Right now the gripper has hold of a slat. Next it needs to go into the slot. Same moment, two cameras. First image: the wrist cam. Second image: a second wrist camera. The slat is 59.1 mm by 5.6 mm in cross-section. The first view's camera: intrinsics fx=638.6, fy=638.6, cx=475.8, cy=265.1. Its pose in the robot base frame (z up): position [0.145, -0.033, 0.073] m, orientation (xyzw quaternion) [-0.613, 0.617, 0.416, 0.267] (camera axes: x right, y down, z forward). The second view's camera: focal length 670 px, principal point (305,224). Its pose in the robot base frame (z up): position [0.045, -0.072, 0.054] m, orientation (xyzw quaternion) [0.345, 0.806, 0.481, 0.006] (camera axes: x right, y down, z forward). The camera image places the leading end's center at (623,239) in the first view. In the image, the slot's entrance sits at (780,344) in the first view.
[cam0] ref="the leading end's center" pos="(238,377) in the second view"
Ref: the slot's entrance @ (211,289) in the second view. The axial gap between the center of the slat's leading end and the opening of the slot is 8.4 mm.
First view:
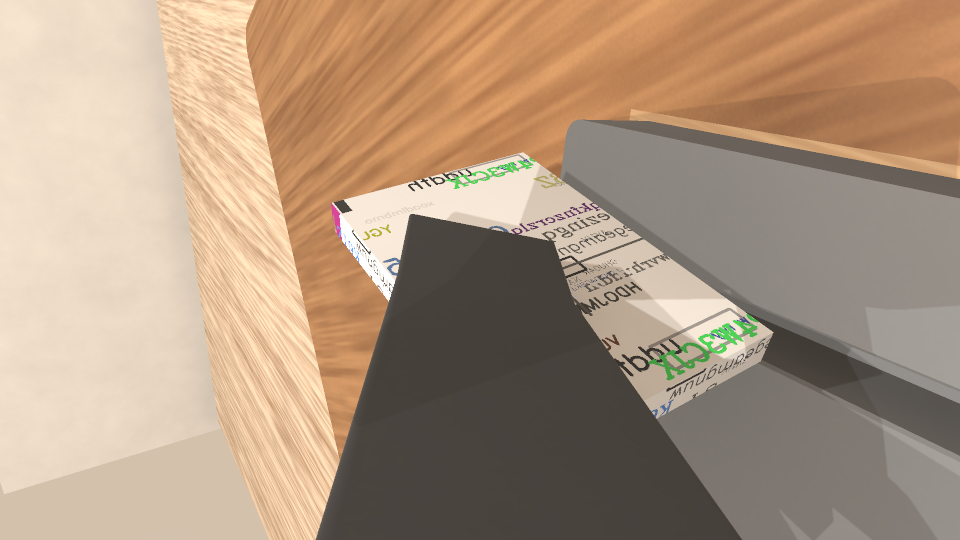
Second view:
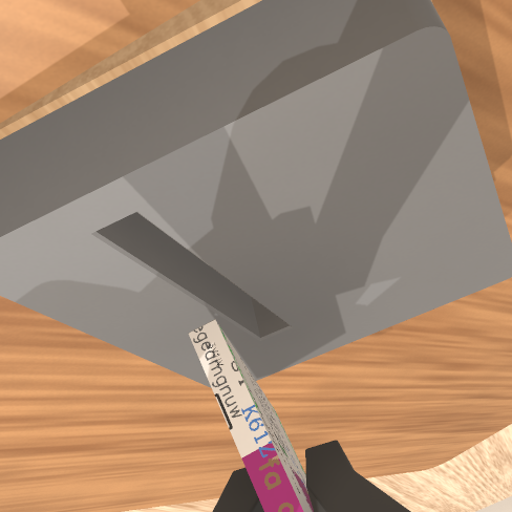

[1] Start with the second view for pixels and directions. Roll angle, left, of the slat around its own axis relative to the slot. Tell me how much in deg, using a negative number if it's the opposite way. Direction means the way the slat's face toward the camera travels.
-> -14

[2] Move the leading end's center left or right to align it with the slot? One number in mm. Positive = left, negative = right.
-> 1.9

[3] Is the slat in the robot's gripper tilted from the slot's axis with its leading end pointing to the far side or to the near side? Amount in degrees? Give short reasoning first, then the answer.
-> If it were straight, the slat would be seen about 70° from end-on
It's seen about 67° from end-on
Its back end leans 70 - 67 = 3° to the near side, so its leading end points to the far side
Final answer: far side, 3°

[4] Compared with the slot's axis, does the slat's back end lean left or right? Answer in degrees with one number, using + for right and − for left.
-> 12

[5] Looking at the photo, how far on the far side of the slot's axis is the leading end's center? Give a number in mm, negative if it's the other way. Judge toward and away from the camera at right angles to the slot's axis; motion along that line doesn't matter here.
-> 27.8

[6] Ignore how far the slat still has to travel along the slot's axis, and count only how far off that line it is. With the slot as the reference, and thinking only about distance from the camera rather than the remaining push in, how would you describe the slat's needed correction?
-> Closer to the camera

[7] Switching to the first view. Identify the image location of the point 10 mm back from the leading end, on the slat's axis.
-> (577,256)

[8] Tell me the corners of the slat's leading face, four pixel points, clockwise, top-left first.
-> (523,152), (774,331), (761,360), (521,176)

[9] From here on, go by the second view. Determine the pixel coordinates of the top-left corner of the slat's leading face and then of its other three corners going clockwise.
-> (187,332), (214,318), (275,409), (256,420)

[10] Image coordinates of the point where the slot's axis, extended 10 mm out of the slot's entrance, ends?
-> (220,335)

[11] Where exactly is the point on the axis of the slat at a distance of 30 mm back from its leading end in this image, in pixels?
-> (296,504)

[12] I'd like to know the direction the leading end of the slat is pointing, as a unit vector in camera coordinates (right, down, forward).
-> [-0.44, -0.72, 0.53]

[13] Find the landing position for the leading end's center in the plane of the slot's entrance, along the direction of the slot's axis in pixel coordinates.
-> (231,343)

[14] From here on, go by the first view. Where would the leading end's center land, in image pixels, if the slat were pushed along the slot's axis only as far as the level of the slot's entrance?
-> (657,235)
